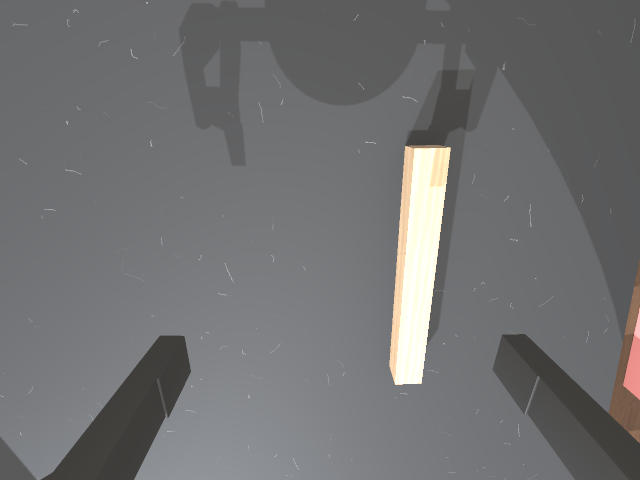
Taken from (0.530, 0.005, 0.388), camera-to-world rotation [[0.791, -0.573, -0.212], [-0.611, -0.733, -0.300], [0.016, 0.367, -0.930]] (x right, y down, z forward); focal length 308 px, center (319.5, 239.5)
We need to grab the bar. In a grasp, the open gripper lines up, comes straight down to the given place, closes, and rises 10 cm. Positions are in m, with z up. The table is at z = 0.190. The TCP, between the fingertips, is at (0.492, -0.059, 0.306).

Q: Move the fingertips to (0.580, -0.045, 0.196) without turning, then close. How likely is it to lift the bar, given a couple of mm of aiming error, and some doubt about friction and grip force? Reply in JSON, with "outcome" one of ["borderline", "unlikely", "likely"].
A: {"outcome": "borderline"}
